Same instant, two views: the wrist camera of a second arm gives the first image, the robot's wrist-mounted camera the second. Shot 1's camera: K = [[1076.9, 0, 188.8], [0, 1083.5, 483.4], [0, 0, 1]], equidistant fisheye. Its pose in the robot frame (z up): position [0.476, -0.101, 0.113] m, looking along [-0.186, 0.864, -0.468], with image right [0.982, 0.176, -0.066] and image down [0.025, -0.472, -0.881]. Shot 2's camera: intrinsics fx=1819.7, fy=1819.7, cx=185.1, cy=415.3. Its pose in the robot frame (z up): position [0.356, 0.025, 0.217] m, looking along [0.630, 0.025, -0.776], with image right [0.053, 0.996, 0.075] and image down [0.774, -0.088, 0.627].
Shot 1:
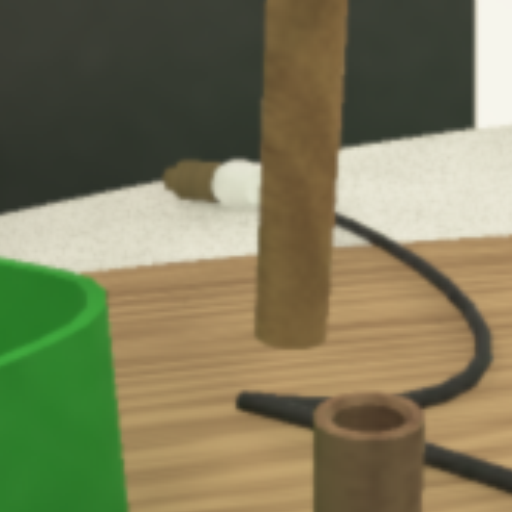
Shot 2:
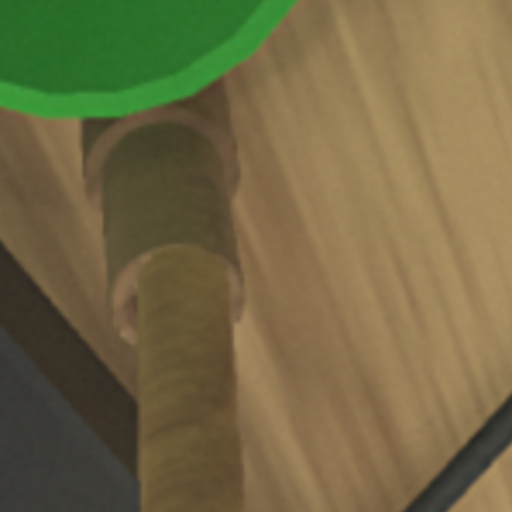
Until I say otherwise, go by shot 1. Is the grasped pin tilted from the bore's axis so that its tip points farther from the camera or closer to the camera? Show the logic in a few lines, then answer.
If it were straight, the grasped pin would be seen about 70° from end-on
It's seen about 66° from end-on
Its back end leans 70 - 66 = 4° closer to the camera, so its tip points farther from the camera
So: Farther
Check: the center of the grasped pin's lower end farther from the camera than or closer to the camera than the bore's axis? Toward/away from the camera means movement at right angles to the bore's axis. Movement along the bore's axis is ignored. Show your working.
Shot 1: tip at (290,334), bore at (369,412)
Shot 2: tip at (182,282), bore at (177,303)
Let g be the gap along the axis, d the offset away from shot 1's camera, and s the offset to the right in shot 1
s ≈ -10.3 mm
In shot 1 it looks 10.1 mm out along the axis: 0.91 g + 0.41 d + 0.02 s = 10.1
In shot 2 it looks 0.8 mm across the axis (right is positive): 1.0 d + 0.02 s = 0.8
Solving: g = 10.9 mm, d = 1.0 mm
So: Farther
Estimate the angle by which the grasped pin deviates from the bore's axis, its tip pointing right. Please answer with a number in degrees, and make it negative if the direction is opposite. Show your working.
Tip at (290,334)
30 mm back along its center line: (302,108)
If it were straight, that would be at (281,105)
The difference has a component of 20.9 px right
At about 8.23 px/mm, that's 20.9 / 8.23 = 2.5 mm
Its back end leans asin(2.5 / 30) = 5° that way, so its tip points left
So: -5
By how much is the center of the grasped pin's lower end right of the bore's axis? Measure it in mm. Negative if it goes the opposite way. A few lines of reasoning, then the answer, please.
Tip at (290,334), bore at (369,412)
Gap along the axis ≈ 10.8 mm
Pushed straight in, it lands at (292,410)
Its miss has a component of 76.5 px left
Scale that way ≈ 7.42 px/mm
Offset = 76.5 / 7.42 = 10.3 mm
So: -10.3
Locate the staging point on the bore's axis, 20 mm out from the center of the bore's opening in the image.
(369,268)
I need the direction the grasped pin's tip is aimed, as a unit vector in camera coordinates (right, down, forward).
[-0.01, 0.85, 0.52]
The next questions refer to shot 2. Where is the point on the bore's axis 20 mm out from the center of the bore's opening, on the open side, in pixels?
(191,417)
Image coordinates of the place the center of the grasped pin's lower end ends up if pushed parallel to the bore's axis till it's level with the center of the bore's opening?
(175,225)
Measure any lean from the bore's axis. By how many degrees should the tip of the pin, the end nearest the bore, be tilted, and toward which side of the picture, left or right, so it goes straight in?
3° to the left
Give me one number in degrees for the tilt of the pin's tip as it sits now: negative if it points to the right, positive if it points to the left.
-3°
